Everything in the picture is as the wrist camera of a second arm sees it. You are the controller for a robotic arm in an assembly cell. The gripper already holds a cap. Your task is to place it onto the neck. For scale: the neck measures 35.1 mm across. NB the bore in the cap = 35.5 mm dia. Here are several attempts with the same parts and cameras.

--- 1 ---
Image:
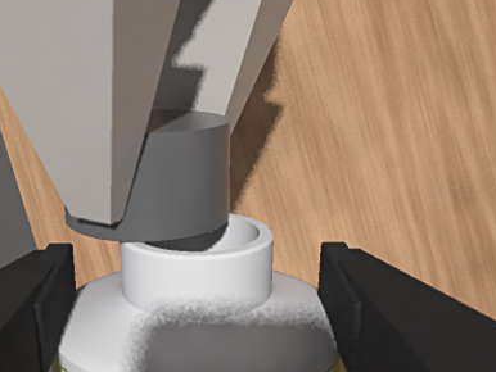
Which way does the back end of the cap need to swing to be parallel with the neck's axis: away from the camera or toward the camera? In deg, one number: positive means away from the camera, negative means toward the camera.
0
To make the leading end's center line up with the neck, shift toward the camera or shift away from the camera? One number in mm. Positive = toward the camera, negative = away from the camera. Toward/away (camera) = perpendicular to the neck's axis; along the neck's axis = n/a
11.6
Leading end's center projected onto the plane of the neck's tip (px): (147, 217)
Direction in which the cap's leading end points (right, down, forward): [0.01, 0.94, 0.33]

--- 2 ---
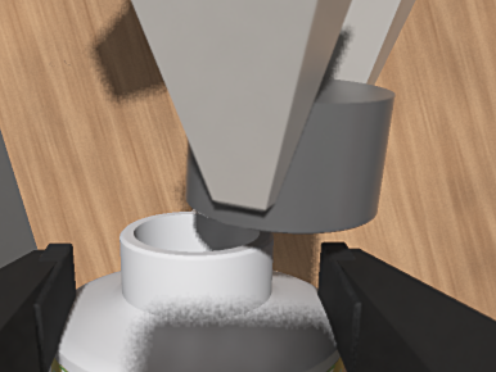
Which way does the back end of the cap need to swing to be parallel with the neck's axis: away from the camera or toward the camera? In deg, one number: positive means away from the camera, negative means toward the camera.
2
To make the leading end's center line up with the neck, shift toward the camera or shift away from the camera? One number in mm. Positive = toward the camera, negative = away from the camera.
-8.2
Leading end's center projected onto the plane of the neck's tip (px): (278, 243)
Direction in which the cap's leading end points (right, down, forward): [-0.04, 0.93, 0.37]

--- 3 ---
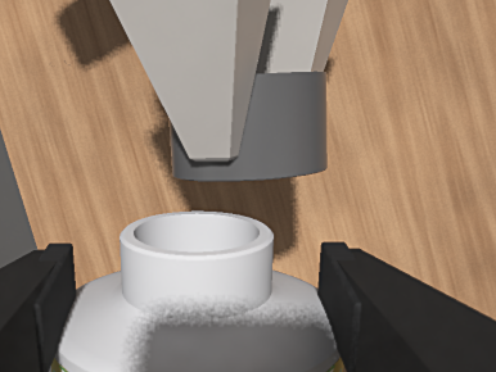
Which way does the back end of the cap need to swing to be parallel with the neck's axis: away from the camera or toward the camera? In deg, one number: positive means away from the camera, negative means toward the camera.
-6
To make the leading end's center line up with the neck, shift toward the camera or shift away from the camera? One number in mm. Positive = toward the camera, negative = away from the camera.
24.7
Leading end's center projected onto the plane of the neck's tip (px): (248, 203)
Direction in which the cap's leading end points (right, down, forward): [0.06, 0.97, 0.22]

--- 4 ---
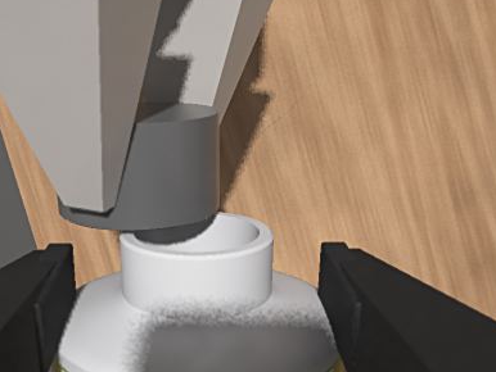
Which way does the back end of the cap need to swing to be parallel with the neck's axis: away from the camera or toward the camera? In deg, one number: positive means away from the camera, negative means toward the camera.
0
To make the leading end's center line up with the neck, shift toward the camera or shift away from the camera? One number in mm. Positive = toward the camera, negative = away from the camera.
15.7
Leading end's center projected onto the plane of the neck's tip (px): (139, 213)
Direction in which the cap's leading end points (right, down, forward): [0.01, 0.94, 0.33]

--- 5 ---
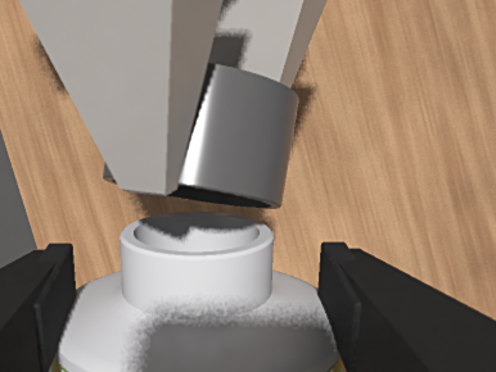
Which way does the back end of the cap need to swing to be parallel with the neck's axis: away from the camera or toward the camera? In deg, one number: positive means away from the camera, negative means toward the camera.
-19
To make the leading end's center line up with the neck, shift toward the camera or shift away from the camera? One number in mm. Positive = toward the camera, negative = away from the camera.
-2.0
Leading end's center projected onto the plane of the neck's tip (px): (192, 233)
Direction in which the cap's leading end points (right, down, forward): [-0.16, 0.99, 0.01]

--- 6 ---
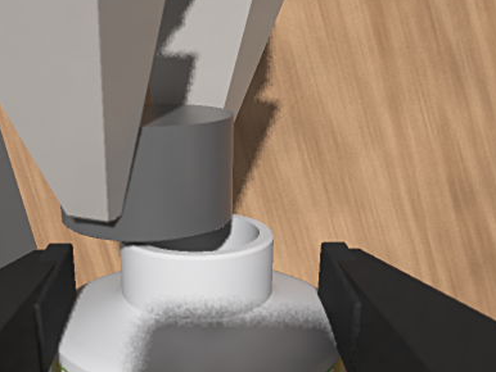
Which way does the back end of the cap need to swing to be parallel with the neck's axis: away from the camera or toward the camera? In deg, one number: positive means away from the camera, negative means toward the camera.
0
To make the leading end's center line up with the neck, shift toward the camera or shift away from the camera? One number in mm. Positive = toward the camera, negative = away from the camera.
5.5
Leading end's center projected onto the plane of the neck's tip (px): (147, 225)
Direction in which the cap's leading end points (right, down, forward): [0.01, 0.94, 0.33]

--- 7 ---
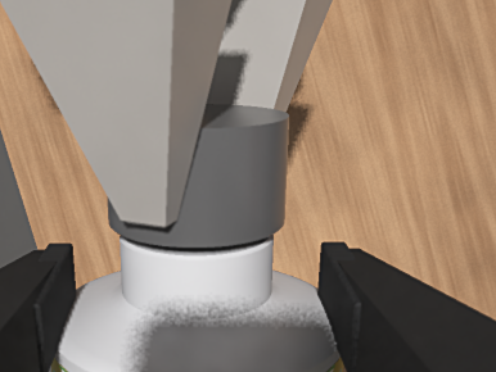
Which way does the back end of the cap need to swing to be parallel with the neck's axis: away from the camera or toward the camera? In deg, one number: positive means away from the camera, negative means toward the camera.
0
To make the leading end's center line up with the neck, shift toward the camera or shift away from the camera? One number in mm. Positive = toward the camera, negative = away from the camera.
0.0
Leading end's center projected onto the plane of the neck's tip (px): (196, 231)
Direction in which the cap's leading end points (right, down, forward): [0.01, 0.94, 0.33]
